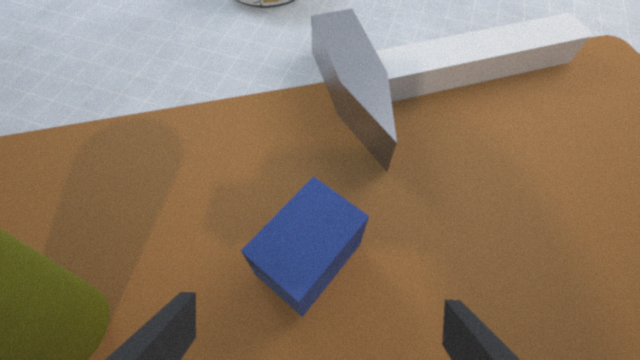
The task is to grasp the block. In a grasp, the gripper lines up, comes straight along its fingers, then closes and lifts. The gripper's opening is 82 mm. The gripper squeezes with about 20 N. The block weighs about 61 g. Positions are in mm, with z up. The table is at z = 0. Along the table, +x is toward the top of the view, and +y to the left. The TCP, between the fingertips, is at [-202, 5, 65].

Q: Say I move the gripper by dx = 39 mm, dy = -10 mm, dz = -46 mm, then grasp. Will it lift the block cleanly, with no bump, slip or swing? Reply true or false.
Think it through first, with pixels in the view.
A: Open fingertips: [258, 248] and [420, 252]
Their height above the table: 19 mm
Way in: a finger hits the block at [247, 256].
Answer: false
